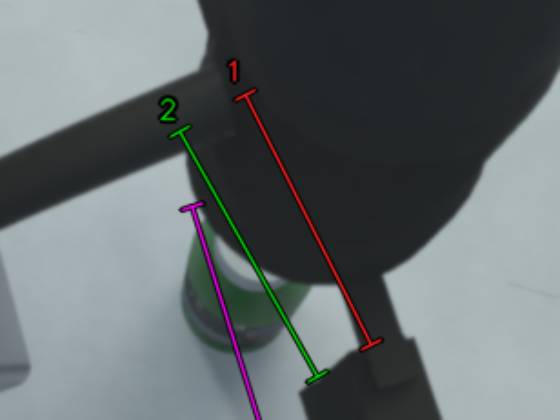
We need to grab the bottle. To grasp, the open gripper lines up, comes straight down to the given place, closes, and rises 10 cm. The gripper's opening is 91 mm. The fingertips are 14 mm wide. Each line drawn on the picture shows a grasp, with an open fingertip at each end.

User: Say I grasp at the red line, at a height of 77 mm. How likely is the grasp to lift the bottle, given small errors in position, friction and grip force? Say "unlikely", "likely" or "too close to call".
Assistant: unlikely
